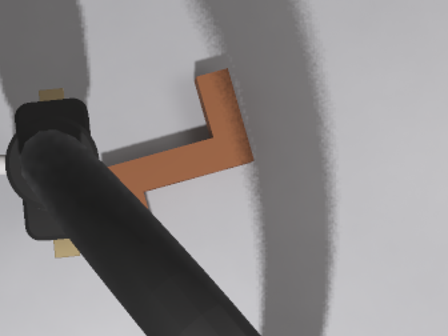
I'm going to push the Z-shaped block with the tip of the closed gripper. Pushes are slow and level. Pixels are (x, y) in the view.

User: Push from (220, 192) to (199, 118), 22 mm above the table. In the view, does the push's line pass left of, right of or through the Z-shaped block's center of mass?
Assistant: Right of it

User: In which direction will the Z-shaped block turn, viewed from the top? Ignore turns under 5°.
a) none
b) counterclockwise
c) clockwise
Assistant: b
